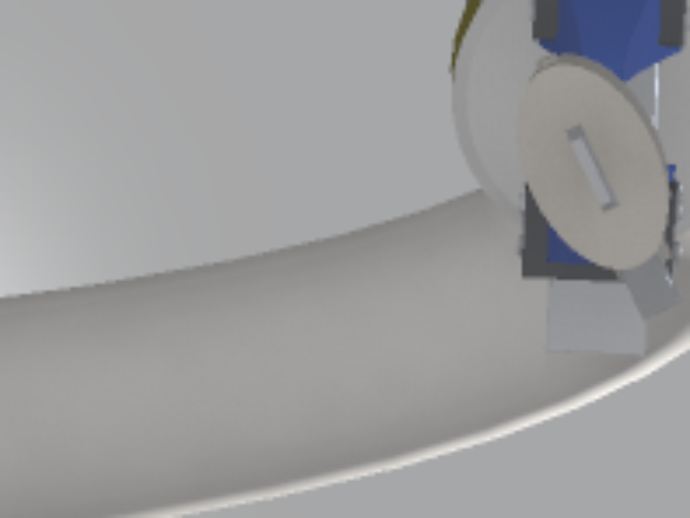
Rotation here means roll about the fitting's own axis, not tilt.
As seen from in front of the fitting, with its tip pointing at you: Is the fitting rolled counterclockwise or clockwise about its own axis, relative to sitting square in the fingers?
counterclockwise
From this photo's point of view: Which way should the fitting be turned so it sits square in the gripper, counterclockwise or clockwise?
clockwise
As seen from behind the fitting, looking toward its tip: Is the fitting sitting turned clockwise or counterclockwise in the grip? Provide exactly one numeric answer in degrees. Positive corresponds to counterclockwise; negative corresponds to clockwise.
-28
